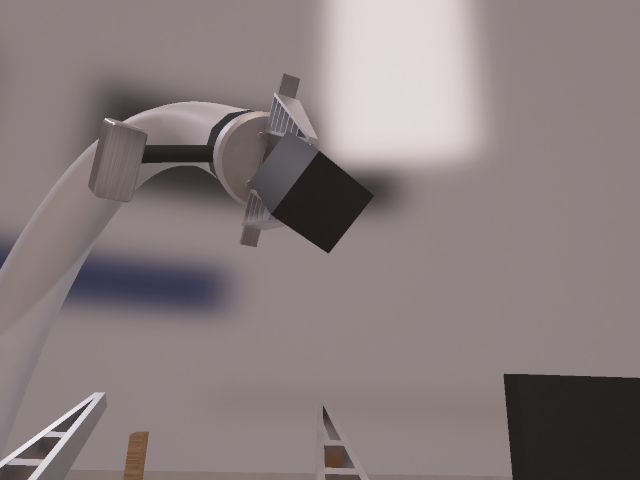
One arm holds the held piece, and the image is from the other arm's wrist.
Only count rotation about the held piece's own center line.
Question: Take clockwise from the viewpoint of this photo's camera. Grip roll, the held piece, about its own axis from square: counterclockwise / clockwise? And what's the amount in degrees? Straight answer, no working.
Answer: clockwise, 21°
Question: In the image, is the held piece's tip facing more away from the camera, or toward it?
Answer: toward
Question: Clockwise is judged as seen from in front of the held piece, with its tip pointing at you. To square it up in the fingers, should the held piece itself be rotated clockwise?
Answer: no
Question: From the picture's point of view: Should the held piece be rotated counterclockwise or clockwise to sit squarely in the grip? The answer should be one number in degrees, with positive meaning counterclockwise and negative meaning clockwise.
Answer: 21
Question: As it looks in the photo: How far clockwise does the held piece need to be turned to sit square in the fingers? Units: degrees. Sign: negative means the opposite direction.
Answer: -21
